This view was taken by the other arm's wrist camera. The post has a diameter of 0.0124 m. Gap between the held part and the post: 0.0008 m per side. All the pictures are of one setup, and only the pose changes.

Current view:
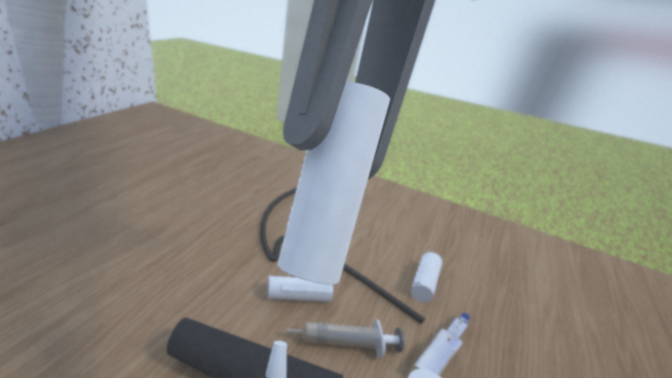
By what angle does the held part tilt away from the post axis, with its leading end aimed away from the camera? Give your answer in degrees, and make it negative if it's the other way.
+5
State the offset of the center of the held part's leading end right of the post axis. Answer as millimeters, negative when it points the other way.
+5.1
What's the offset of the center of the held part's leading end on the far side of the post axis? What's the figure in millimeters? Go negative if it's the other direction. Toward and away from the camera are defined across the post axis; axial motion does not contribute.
-4.4
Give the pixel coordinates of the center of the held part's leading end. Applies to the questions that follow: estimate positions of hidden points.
[307, 273]
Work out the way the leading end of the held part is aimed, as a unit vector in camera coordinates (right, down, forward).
[-0.25, 0.96, 0.09]

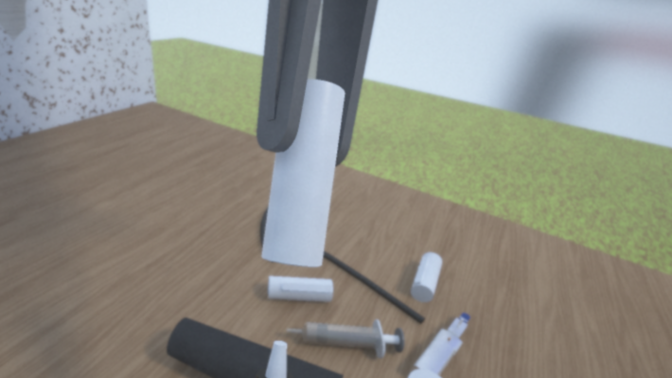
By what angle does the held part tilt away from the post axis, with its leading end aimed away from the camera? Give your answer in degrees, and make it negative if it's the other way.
0
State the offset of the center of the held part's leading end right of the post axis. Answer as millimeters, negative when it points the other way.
0.0
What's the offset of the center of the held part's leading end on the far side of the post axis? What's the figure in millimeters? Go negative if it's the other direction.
0.0
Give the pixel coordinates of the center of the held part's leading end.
[291, 261]
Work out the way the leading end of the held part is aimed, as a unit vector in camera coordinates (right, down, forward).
[-0.14, 0.99, -0.01]

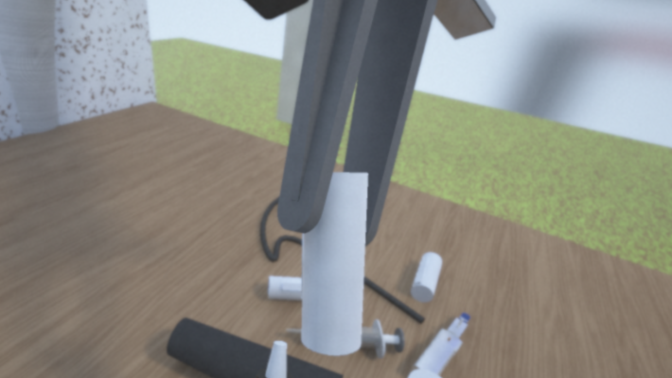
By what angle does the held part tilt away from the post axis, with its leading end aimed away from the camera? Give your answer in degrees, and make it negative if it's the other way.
+7
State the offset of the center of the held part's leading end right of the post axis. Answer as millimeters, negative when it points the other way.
+14.7
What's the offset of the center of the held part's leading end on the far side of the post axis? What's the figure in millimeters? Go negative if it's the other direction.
+4.9
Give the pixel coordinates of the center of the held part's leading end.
[330, 341]
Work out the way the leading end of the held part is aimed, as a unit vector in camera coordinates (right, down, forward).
[-0.01, 0.99, 0.11]

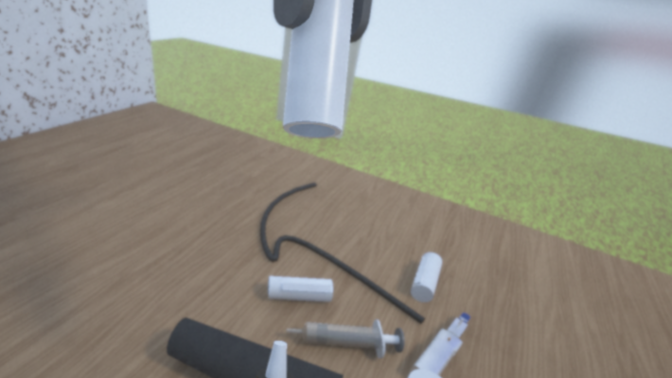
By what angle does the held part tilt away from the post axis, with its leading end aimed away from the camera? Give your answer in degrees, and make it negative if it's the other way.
-1
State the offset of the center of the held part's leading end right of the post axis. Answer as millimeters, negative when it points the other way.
+0.8
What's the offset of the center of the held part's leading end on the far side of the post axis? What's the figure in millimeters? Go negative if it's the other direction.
+2.3
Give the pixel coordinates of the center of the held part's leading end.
[311, 131]
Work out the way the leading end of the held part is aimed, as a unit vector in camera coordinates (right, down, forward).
[-0.09, 1.00, -0.03]

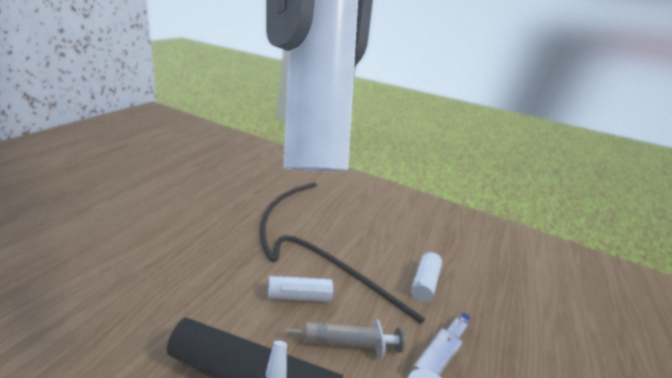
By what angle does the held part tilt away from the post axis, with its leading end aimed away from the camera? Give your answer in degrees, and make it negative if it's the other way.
+5
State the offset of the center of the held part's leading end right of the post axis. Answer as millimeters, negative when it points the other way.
+3.3
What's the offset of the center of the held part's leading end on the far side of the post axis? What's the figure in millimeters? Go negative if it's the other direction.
-5.8
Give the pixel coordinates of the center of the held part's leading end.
[315, 169]
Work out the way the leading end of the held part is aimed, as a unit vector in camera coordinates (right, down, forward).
[-0.04, 1.00, 0.08]

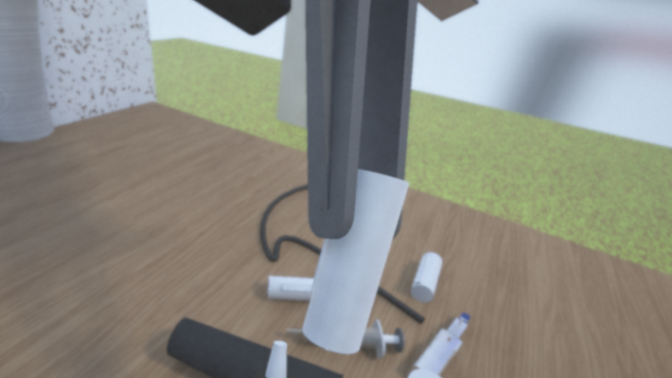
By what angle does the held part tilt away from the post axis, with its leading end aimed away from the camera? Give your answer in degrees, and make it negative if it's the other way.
+6
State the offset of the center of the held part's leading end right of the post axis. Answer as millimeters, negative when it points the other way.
+14.5
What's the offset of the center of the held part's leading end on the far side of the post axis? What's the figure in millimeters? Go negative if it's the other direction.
+5.0
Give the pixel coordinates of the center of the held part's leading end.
[330, 338]
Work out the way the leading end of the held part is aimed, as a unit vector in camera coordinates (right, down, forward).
[-0.25, 0.96, 0.11]

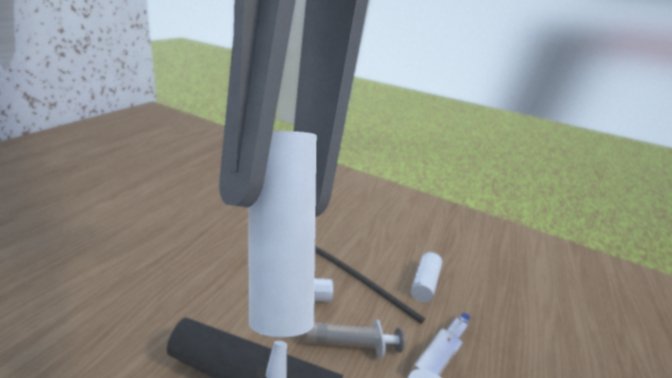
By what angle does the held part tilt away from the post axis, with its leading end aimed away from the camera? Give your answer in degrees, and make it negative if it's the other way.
+6
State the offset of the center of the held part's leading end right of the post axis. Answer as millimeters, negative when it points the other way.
-0.5
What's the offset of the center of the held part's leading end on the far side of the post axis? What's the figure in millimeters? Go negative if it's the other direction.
-7.2
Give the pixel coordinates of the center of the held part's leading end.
[281, 323]
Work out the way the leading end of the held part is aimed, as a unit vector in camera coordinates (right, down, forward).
[0.00, 1.00, 0.09]

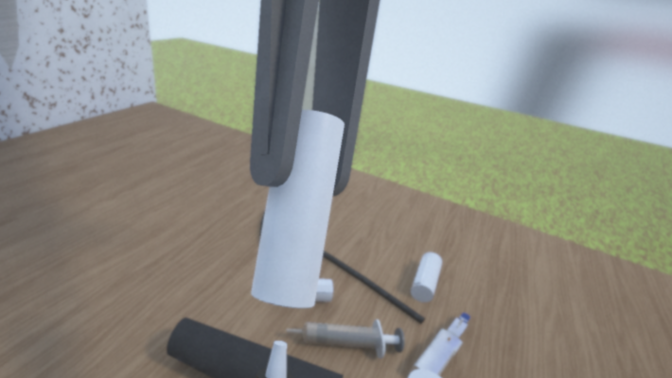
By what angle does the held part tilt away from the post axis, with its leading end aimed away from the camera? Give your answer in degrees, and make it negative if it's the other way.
-2
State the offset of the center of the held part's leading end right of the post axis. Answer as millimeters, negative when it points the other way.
-1.1
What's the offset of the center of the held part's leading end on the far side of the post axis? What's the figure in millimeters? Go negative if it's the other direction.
-6.1
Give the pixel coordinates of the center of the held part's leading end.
[282, 299]
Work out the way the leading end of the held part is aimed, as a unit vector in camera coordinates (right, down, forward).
[-0.17, 0.99, -0.03]
